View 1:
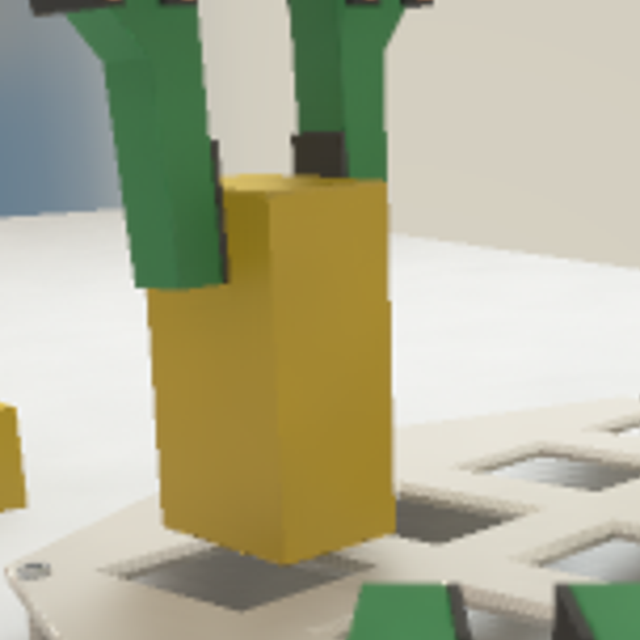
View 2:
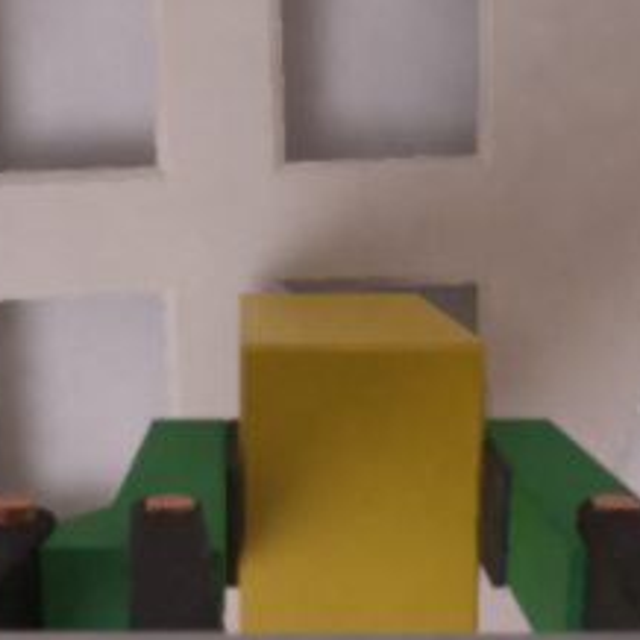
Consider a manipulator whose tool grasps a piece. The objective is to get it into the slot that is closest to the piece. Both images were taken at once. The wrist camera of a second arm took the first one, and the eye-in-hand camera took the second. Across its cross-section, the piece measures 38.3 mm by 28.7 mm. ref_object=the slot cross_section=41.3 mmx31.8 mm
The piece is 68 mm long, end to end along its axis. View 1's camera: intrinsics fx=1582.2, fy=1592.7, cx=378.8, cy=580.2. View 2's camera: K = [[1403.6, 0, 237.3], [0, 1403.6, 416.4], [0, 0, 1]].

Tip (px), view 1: x=277, y=532
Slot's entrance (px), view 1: x=234, y=567
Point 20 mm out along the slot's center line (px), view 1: x=226, y=468
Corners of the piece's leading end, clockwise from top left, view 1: x=167, y=529, x=270, y=501, x=390, y=535, x=285, y=566
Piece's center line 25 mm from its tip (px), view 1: x=271, y=408
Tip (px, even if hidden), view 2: x=326, y=408
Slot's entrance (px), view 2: x=386, y=409
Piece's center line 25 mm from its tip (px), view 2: x=336, y=437
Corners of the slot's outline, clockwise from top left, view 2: x=289, y=291, x=479, y=284, x=479, y=523, x=295, y=529
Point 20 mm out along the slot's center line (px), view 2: x=399, y=435
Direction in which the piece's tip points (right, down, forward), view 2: [0.00, -0.17, 0.98]
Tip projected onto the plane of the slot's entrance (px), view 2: x=324, y=402
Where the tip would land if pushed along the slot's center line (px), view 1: x=279, y=556
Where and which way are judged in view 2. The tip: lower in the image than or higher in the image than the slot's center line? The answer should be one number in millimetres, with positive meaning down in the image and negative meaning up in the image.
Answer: -1.2
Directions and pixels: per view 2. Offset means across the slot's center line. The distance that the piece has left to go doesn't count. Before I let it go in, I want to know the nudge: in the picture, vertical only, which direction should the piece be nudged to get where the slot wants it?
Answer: Down
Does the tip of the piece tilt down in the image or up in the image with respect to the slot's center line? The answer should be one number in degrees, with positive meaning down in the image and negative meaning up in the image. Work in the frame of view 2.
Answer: 2
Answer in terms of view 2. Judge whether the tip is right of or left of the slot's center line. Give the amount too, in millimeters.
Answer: 10.5 mm left
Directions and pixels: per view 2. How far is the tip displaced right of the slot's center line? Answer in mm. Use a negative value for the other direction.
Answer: -10.5
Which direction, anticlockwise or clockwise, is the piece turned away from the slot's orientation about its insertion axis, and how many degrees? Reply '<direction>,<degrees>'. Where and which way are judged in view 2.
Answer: clockwise,2
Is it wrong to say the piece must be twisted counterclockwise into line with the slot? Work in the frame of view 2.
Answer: No
